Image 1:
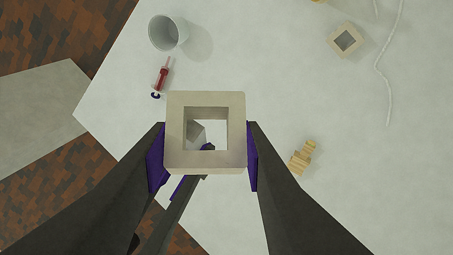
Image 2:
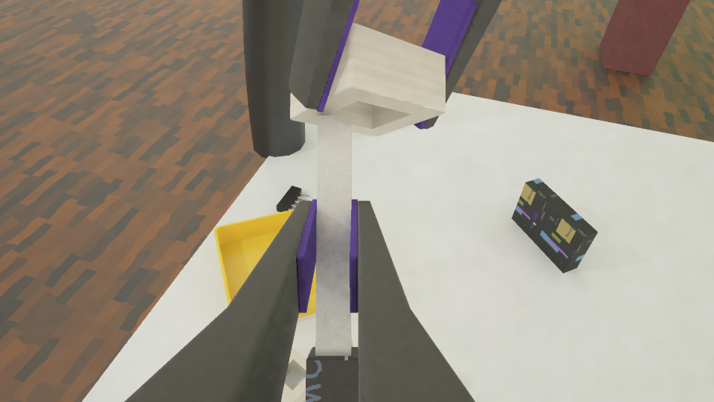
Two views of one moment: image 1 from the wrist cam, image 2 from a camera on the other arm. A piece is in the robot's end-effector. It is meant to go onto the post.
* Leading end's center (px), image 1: [206, 138]
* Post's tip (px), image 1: [190, 129]
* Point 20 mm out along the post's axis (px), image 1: [187, 116]
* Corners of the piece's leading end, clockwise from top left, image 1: [171, 105], [241, 105], [243, 174], [168, 174]
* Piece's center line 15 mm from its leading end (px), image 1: [206, 129]
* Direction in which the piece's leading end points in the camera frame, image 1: [-0.06, 0.31, 0.95]
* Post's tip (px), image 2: [335, 119]
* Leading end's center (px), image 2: [365, 116]
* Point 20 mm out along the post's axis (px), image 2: [335, 56]
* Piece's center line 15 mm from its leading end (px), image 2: [366, 69]
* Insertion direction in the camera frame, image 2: [0.00, 1.00, -0.10]
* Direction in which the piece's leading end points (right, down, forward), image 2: [-0.01, 0.99, -0.12]
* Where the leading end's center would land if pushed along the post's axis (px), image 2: [365, 120]
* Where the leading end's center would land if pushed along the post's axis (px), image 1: [206, 139]
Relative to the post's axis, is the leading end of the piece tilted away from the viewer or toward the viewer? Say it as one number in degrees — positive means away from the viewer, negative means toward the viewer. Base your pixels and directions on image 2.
-1
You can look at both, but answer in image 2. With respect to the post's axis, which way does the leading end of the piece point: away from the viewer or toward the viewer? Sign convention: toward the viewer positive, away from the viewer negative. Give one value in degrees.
1
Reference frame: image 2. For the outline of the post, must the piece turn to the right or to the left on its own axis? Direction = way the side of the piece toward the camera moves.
Left
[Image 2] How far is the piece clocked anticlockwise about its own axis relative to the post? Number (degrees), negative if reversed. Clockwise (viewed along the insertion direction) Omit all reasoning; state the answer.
35
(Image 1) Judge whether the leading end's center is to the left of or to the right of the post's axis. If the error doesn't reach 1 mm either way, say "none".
Right
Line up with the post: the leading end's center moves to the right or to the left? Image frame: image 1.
Left
